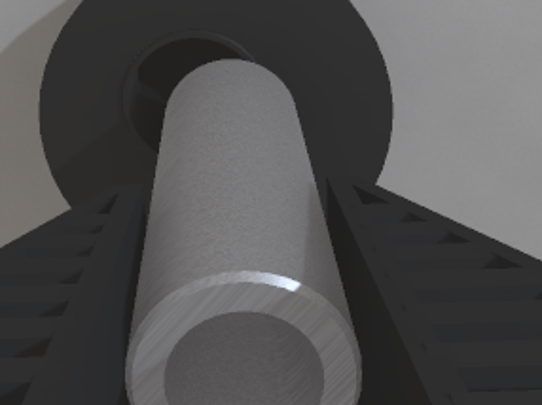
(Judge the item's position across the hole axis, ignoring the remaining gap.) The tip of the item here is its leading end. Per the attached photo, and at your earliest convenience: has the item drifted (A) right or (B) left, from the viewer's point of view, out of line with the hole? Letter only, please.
A
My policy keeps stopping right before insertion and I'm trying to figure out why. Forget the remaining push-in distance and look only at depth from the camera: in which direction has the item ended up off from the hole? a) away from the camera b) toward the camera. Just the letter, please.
a
